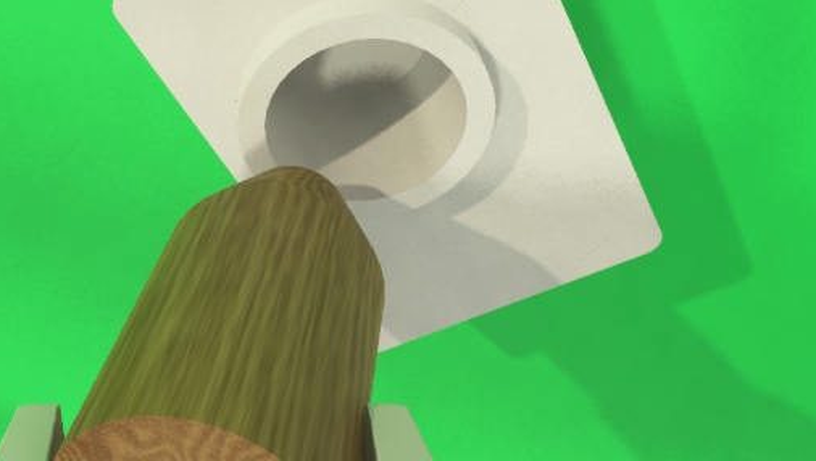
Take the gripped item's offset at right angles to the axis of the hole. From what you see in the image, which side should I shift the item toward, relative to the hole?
The right

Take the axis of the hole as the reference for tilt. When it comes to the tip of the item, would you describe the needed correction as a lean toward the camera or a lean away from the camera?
Toward

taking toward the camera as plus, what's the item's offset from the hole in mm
-9 mm

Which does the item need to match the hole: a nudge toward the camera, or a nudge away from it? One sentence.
It needs a nudge toward the camera.

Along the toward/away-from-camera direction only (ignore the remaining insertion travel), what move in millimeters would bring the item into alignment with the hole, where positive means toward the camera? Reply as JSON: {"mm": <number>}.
{"mm": 9}

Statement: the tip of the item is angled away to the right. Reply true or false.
true

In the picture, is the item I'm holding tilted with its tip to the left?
No
